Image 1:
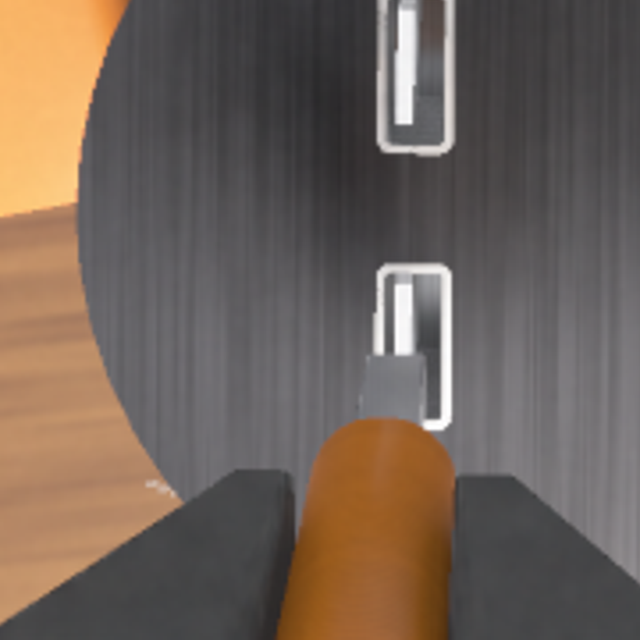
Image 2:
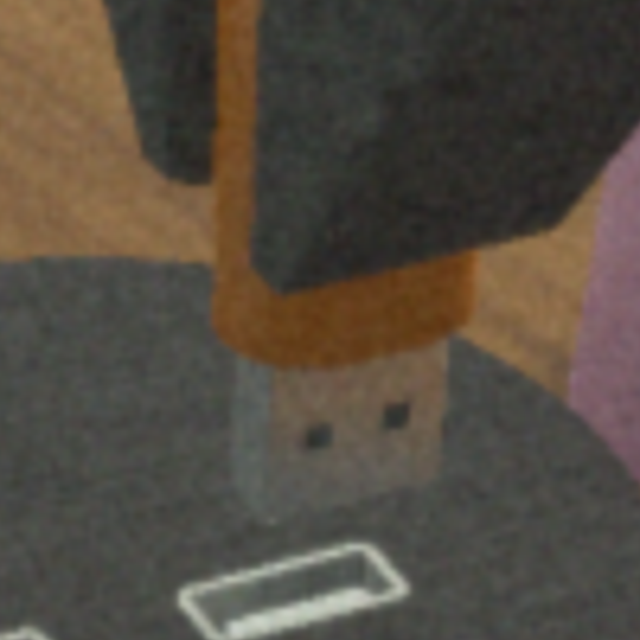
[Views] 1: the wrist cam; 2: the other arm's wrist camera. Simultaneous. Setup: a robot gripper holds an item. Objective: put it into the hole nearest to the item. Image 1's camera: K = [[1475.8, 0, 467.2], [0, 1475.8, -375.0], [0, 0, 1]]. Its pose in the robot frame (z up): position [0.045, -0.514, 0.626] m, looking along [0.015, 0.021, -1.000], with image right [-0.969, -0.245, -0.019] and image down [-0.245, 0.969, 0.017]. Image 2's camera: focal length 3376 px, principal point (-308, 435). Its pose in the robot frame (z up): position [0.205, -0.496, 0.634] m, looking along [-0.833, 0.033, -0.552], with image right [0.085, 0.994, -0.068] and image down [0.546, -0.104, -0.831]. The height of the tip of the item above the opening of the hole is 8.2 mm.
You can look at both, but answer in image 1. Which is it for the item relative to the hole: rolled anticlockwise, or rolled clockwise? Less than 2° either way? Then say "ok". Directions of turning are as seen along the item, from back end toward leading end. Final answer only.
ok

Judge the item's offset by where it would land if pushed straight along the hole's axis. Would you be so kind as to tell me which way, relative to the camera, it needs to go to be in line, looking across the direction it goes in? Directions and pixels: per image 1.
Toward the camera

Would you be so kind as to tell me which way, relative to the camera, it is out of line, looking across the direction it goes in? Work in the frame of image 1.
Away from the camera
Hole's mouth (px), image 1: (413, 346)
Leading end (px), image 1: (395, 428)
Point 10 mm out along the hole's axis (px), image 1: (406, 413)
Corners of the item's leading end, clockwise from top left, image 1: (366, 351), (425, 352), (423, 506), (365, 505)
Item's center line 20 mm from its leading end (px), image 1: (374, 605)
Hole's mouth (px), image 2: (292, 593)
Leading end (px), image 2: (335, 485)
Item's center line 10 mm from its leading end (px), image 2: (341, 348)
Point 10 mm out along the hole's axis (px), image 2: (297, 462)
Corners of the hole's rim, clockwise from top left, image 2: (186, 595), (362, 549), (398, 590), (220, 638)
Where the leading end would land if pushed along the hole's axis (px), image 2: (331, 592)
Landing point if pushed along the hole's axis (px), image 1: (402, 373)

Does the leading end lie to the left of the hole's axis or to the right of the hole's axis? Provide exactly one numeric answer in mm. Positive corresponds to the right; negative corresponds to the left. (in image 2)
2.4

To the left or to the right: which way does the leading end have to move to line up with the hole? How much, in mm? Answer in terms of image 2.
Left, 2.4 mm

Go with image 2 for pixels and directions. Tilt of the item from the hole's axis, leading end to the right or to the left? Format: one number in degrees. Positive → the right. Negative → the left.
0
